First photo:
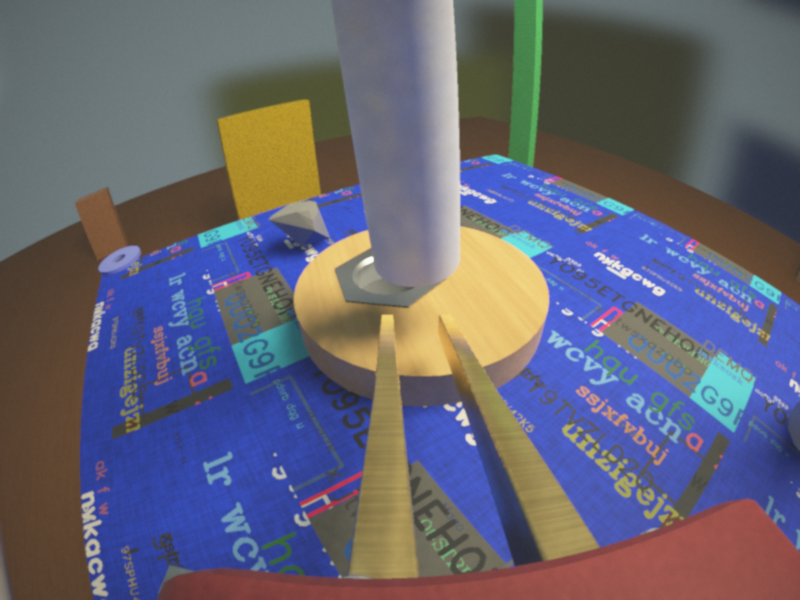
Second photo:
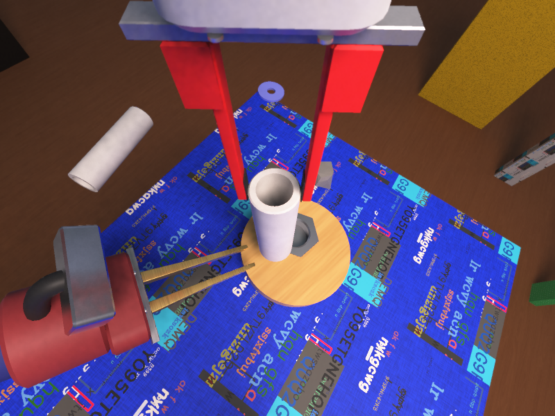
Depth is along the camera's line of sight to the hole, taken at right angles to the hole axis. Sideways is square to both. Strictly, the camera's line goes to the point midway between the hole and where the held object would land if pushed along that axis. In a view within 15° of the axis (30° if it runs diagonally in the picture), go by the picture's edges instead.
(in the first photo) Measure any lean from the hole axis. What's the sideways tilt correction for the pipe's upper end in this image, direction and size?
Right, 3°
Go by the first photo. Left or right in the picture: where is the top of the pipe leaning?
Left
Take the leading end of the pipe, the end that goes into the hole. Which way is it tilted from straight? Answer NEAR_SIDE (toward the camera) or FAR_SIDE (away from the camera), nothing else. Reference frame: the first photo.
FAR_SIDE
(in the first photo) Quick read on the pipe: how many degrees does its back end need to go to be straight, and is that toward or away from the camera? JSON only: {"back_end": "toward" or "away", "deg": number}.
{"back_end": "away", "deg": 6}
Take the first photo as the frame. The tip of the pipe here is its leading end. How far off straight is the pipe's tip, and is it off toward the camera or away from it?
6°, away from the camera
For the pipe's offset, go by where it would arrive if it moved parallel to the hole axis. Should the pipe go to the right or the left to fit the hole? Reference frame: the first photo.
It should go to the left.
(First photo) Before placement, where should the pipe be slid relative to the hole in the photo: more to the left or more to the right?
It should be slid more to the left.
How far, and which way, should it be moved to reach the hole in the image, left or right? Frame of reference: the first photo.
14.2 mm left
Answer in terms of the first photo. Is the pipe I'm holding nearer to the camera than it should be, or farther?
It's nearer than it should be.
